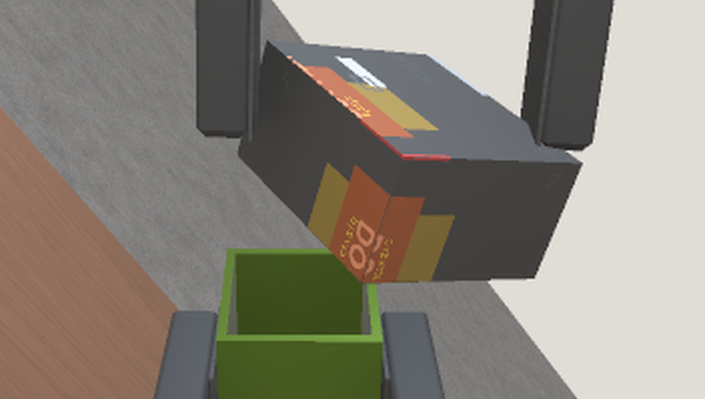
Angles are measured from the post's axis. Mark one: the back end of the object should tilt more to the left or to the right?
left

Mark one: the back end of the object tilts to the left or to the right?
right

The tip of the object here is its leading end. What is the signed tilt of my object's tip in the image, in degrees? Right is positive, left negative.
-15°

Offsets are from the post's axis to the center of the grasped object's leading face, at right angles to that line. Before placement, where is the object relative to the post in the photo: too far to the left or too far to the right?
It's too far to the right.

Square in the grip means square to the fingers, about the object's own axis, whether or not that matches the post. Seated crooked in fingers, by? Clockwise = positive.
-31°

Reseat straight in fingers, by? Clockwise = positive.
+31°

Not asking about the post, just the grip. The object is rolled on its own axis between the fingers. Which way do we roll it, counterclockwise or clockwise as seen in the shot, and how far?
Clockwise, 31°

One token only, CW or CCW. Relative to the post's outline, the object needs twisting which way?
CW

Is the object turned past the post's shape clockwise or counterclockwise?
counterclockwise

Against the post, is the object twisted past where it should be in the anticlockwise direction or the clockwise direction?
anticlockwise
